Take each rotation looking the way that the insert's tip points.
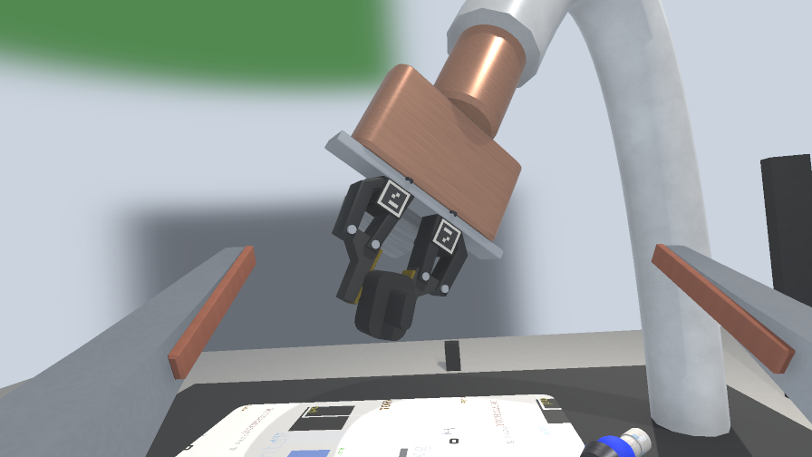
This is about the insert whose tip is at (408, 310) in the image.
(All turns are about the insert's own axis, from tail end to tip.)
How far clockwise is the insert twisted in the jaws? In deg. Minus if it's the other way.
16.8
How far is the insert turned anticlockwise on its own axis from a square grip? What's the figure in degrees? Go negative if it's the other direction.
-16.8
